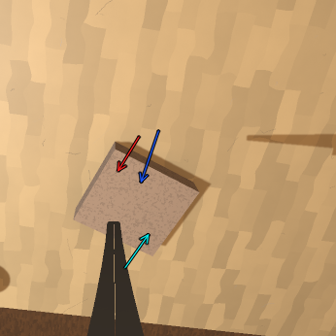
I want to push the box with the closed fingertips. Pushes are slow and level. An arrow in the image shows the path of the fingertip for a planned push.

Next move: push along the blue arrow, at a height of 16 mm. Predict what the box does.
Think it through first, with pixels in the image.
The push goes from (158, 130) to (141, 181).
In the image, it goes mostly down.
The center of mass is at (134, 200).
The push's line passes through the center of mass.
Pushing down, through the center of mass, slides it with almost no turn.
Answer: It slides along with almost no turn.
